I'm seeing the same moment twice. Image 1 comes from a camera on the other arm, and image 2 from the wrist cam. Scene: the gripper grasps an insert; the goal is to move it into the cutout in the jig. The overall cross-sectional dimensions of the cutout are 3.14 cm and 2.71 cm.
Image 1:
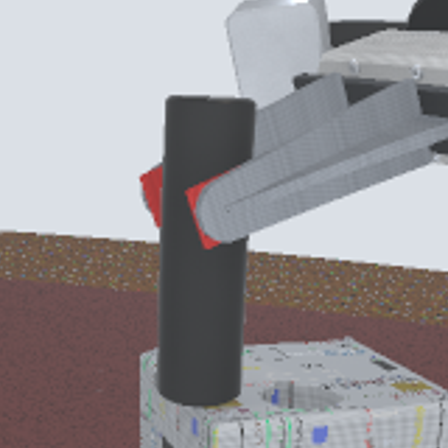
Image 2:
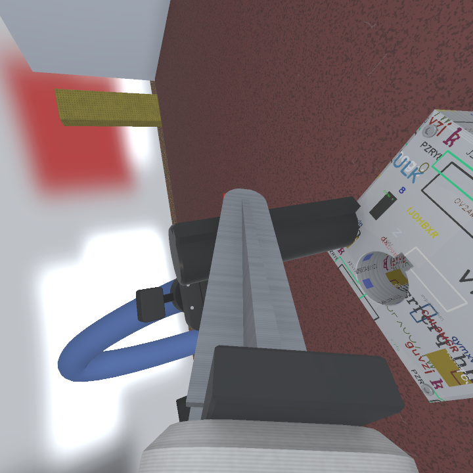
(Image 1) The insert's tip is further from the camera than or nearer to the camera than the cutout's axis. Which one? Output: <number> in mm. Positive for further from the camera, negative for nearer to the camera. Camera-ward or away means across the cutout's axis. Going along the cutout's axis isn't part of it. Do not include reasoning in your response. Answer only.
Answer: -9.6
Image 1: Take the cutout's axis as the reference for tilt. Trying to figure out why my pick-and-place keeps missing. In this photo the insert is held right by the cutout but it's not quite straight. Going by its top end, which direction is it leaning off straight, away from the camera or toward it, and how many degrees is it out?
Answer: Toward the camera, 3°
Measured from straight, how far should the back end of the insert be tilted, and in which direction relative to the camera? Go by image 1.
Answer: 3°, away from the camera
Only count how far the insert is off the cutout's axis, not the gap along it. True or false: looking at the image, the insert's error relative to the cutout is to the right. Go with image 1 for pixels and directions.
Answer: False
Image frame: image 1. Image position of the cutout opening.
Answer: (300, 395)
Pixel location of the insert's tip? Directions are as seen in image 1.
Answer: (199, 392)
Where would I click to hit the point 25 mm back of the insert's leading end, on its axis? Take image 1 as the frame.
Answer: (201, 316)
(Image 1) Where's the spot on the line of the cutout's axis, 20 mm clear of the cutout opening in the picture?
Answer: (304, 336)
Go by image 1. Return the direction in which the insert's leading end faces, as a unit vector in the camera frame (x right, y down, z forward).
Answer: [-0.08, 0.94, 0.34]
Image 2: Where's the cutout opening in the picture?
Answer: (379, 278)
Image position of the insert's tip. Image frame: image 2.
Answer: (340, 223)
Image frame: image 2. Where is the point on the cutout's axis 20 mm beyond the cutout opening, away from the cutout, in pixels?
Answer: (349, 287)
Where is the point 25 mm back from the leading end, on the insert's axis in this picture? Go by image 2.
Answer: (302, 230)
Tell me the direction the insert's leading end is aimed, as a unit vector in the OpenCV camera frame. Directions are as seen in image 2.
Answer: [0.93, -0.17, 0.33]
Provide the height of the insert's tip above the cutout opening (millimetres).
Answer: 2.6
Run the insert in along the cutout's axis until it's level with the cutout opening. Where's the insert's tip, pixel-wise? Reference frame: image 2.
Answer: (343, 222)
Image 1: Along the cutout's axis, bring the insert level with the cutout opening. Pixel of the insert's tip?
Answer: (198, 400)
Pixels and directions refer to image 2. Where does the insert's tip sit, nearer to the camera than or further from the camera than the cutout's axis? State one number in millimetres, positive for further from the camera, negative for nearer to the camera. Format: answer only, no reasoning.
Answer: +10.4
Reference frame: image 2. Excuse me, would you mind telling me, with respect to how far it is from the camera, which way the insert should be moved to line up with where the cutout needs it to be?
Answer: Nearer the camera
